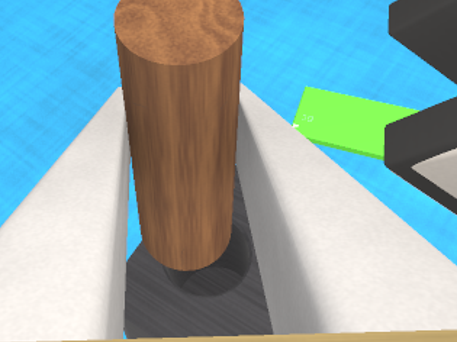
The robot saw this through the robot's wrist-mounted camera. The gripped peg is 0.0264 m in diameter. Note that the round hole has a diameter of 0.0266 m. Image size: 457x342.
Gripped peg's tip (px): (185, 225)
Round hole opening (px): (206, 252)
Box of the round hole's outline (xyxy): [163, 214, 248, 294]
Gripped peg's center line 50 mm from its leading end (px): (182, 121)
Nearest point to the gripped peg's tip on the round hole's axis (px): (199, 215)
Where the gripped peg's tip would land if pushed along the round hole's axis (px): (193, 261)
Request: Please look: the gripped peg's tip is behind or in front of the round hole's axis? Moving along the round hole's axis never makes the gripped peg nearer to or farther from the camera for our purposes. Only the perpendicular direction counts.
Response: In front
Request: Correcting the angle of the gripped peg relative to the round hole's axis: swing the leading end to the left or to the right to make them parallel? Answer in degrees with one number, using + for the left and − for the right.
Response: -5
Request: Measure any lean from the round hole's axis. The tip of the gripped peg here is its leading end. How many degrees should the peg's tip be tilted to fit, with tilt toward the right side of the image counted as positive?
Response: 5°
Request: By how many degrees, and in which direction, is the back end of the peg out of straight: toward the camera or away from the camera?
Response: 4°, toward the camera
